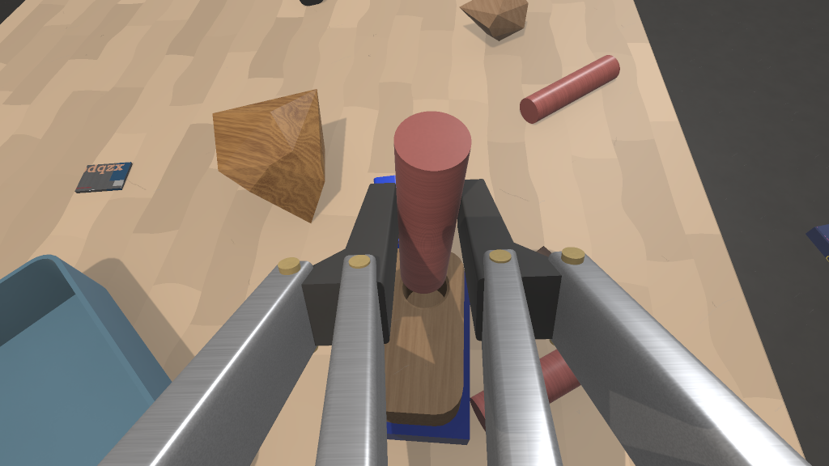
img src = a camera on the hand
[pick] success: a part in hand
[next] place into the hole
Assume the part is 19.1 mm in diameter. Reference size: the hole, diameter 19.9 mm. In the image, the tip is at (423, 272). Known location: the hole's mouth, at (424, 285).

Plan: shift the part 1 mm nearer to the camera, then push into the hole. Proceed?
No. That move goes the wrong way. Swing the part's top 3 deg to the left and 4 deg further from the camera, pivoting on its tip. Move the part 1 mm further from the camera. Then push it straight in.
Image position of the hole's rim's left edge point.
(402, 287)
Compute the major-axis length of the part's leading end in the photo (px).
46
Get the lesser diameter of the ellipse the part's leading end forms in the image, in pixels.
42
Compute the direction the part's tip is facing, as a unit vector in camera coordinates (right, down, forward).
[-0.01, 0.48, 0.88]
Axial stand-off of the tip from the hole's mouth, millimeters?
15 mm
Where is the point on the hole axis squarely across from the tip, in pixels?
(423, 270)
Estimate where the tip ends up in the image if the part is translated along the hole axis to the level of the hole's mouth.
(424, 287)
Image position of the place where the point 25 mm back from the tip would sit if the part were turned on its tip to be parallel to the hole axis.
(421, 240)
